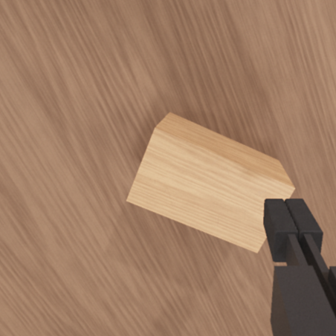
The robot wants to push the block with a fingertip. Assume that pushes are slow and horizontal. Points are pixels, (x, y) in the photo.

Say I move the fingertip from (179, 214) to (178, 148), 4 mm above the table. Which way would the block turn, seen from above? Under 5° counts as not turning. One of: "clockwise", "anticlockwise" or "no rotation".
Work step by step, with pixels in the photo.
In the photo, it goes mostly up.
The center of mass is at (211, 178). Projected to the push's height, it's at (211, 167).
The push's line passes left of the center of mass.
Pushing up, left of the center of mass, turns it clockwise.
Answer: clockwise
